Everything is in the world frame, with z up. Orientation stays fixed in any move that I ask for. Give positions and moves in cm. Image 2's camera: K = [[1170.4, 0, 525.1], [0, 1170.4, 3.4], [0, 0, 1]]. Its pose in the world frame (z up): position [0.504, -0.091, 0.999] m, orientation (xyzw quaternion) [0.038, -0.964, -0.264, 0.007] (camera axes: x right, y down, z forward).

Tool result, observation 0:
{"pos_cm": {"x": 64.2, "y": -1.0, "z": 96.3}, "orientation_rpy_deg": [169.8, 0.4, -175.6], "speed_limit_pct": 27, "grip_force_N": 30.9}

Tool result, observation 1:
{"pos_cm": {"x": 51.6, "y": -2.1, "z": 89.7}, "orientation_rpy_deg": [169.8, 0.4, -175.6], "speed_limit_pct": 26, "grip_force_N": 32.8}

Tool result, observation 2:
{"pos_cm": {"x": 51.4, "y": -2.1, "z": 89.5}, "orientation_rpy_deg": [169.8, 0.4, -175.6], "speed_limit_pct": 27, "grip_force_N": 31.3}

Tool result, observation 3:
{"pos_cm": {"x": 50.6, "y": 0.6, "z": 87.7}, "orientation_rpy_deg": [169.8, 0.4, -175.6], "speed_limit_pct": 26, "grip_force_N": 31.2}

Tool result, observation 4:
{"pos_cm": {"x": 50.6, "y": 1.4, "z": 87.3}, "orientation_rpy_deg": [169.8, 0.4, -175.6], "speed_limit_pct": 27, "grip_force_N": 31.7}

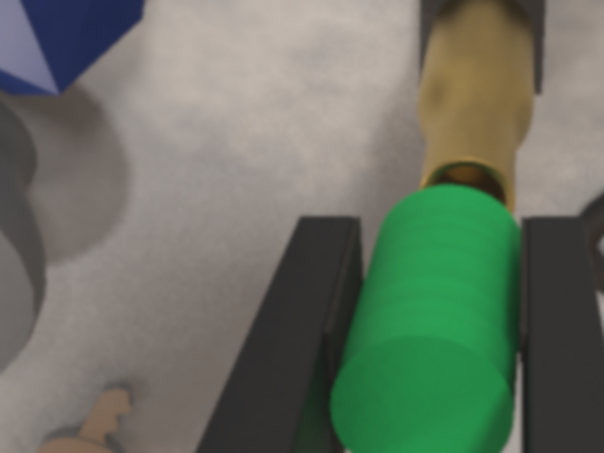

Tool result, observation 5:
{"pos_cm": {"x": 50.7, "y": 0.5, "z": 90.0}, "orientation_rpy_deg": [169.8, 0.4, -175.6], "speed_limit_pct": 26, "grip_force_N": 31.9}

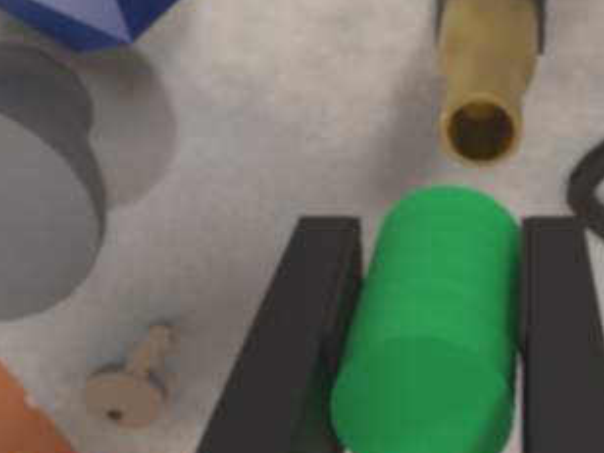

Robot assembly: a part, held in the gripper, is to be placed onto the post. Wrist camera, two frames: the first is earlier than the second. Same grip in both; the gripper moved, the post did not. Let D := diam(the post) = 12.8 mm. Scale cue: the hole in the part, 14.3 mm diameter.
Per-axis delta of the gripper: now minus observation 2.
{"x": -0.7, "y": 2.6, "z": 0.5}
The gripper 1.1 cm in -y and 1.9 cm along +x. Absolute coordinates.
{"x": 52.6, "y": -0.6, "z": 90.0}
